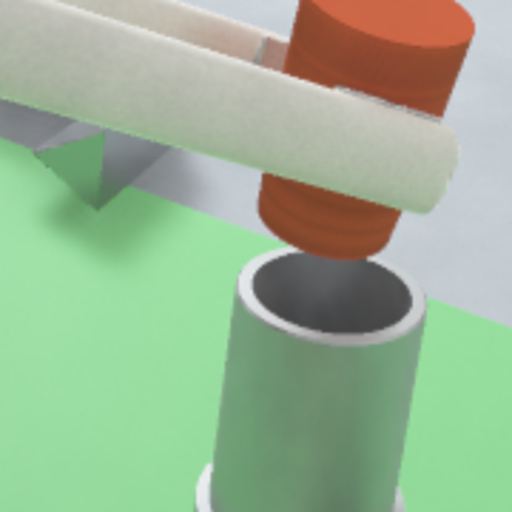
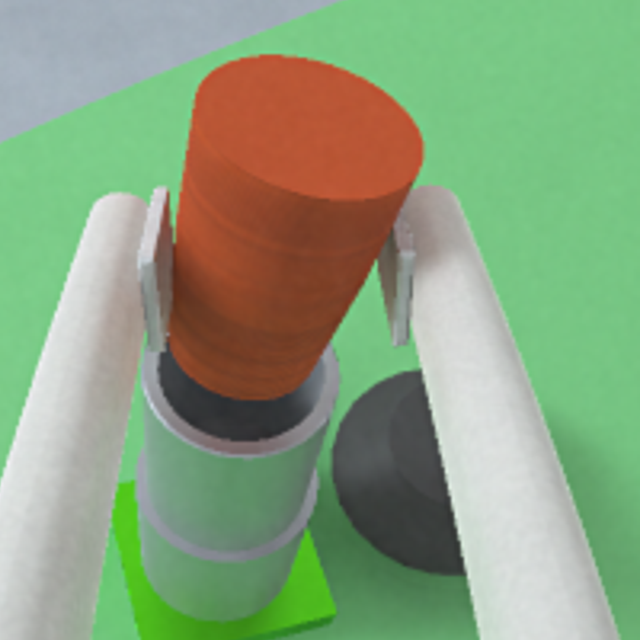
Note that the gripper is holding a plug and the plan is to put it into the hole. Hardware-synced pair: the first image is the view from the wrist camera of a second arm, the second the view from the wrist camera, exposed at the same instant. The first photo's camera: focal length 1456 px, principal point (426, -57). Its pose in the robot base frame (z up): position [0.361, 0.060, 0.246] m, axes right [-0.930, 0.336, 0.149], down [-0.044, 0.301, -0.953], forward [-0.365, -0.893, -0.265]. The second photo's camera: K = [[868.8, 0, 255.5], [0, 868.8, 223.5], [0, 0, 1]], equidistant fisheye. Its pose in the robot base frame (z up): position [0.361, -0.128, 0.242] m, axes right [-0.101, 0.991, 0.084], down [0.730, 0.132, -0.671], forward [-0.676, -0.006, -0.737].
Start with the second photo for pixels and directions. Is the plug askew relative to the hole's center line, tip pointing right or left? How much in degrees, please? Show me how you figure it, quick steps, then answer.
Tip at (243, 337)
30 mm back along its center line: (297, 167)
If it were straight, that would be at (263, 179)
The difference has a component of 32.0 px right
At about 9.09 px/mm, that's 32.0 / 9.09 = 3.5 mm
Its tail end leans asin(3.5 / 30) = 7° that way, so its tip points left
Final answer: 7° left
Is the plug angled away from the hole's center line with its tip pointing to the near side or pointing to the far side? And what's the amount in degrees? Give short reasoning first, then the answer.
Tip at (243, 337)
30 mm back along its center line: (297, 167)
If it were straight, that would be at (263, 179)
The difference has a component of 19.1 px to the far side
At about 6.31 px/mm, that's 19.1 / 6.31 = 3.0 mm
Its tail end leans asin(3.0 / 30) = 6° that way, so its tip points to the near side
Final answer: 6° to the near side
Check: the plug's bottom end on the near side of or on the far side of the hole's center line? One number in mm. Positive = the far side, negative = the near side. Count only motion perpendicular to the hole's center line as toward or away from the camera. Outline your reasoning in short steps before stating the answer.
The second photo: tip at (243, 337), hole at (241, 367)
The first photo: tip at (324, 219), hole at (332, 290)
Let g be the gap along the axis, d the offset away from the second photo's camera, and s the offset to the right in the second photo
s ≈ -0.3 mm
In the second photo it looks 4.1 mm out along the axis: 0.54 g + 0.84 d = 4.1
In the first photo it looks 10.2 mm out along the axis: 0.87 g + 0.17 d - 0.46 s = 10.2
Solving: g = 12.1 mm, d = -2.9 mm
Final answer: -2.9
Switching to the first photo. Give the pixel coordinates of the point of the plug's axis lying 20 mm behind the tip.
(359, 104)
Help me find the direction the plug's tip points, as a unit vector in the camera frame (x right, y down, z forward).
[-0.28, 0.90, 0.33]
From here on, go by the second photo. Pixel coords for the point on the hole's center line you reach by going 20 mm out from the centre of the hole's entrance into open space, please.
(252, 284)
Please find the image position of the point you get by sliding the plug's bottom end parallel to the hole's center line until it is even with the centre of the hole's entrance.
(237, 384)
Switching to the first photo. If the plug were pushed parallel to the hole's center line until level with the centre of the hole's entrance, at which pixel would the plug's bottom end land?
(313, 290)
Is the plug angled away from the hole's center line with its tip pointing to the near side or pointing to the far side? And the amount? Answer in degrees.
4° to the far side
